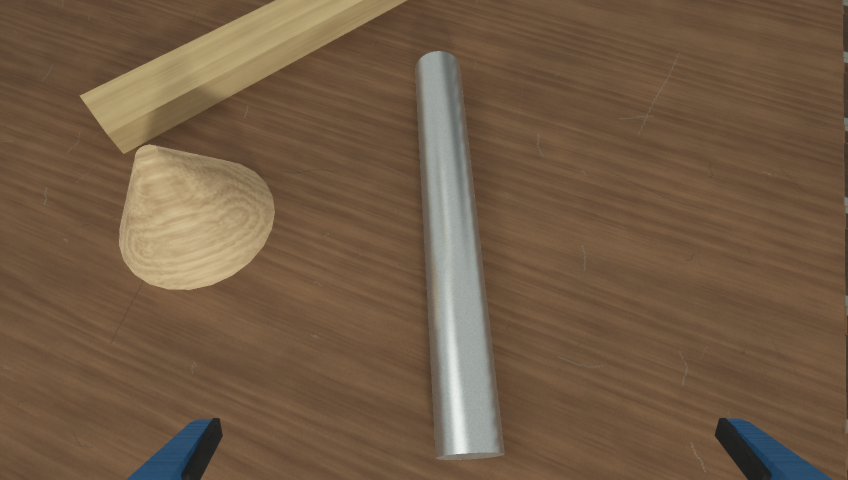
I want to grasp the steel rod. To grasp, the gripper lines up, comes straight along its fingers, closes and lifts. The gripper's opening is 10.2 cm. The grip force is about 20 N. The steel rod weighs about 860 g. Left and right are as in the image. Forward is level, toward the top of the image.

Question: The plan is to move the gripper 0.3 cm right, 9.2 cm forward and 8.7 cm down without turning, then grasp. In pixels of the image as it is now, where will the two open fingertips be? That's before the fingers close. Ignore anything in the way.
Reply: (337, 239) and (563, 240)

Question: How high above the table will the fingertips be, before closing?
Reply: 2.2 cm

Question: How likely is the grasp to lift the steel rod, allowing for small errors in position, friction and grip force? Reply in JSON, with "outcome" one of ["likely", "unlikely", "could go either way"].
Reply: {"outcome": "could go either way"}
